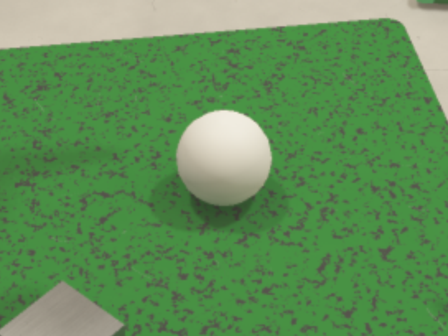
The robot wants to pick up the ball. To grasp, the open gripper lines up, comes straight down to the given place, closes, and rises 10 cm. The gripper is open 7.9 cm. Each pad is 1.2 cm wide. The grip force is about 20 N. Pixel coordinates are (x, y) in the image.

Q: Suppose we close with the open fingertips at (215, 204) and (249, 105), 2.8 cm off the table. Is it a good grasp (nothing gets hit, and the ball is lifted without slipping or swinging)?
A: Yes.
